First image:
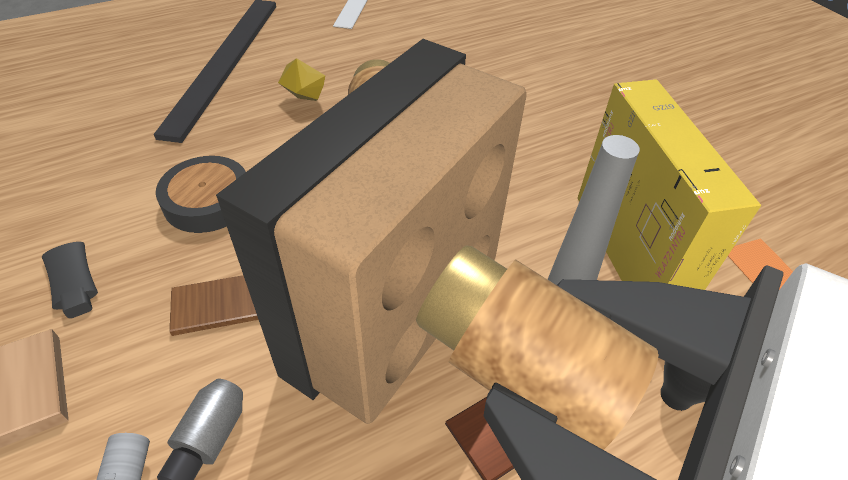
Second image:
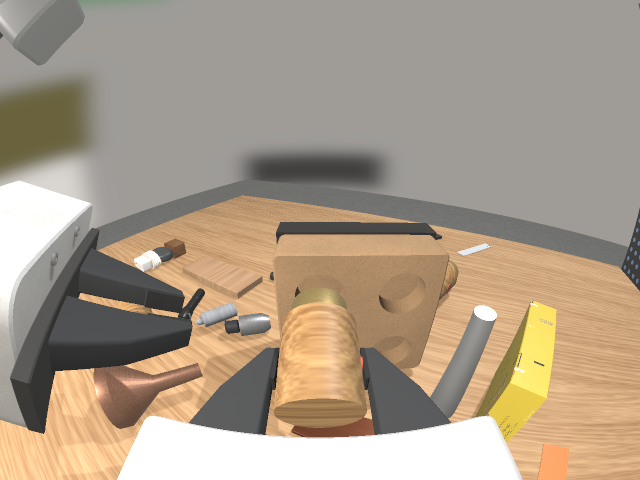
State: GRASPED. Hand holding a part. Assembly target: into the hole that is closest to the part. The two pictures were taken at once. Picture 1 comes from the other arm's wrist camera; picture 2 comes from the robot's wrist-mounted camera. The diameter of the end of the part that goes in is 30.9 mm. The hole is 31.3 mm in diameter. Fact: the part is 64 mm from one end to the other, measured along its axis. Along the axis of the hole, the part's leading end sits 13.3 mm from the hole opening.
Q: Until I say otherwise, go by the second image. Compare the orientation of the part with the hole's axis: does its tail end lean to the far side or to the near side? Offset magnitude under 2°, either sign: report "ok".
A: Far side
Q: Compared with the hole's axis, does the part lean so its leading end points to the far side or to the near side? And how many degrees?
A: 11° to the near side
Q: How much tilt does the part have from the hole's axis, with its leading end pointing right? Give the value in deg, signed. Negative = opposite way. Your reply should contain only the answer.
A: -1
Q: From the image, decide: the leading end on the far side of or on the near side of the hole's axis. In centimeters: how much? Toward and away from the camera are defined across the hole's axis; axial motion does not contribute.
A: 0.27 cm to the near side
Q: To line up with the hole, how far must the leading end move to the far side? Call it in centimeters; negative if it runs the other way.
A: 0.27
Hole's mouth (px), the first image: [409, 269]
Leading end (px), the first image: [442, 283]
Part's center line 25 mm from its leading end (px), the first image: [508, 327]
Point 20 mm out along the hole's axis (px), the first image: [460, 296]
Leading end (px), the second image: [319, 305]
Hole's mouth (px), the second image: [320, 296]
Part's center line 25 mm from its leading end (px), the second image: [319, 341]
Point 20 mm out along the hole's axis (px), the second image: [320, 316]
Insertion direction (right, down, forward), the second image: [0.00, -0.39, 0.92]
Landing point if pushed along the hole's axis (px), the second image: [319, 292]
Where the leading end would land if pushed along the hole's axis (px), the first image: [408, 265]
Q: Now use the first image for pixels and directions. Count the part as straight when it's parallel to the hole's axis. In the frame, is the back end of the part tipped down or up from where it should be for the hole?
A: down
